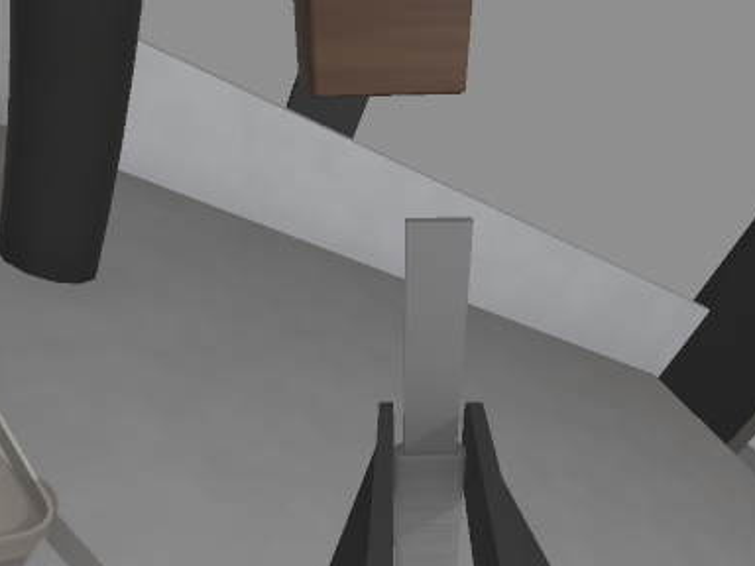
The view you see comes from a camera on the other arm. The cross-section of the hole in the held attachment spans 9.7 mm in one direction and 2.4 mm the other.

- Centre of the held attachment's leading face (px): (380,87)
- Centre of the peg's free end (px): (439,219)
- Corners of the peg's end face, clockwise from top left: (405,217), (472,217), (473,221), (405,222)
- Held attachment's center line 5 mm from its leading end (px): (380,38)
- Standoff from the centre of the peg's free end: 0.0154 m
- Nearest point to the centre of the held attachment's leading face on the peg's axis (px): (444,88)
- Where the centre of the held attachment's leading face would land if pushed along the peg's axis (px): (381,218)
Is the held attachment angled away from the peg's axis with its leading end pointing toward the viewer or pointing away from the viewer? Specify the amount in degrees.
Away, 0.5 degrees
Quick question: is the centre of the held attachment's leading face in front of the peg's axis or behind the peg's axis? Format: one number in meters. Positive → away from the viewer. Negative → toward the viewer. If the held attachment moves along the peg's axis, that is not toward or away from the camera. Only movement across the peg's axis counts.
0.0004
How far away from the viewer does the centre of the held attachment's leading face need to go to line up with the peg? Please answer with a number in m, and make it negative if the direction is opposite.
-0.0004
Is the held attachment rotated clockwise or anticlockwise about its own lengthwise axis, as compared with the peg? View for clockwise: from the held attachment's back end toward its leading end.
Anticlockwise
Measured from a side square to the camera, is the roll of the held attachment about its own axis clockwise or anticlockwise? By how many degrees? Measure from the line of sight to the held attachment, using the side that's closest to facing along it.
Anticlockwise, 14.2 degrees
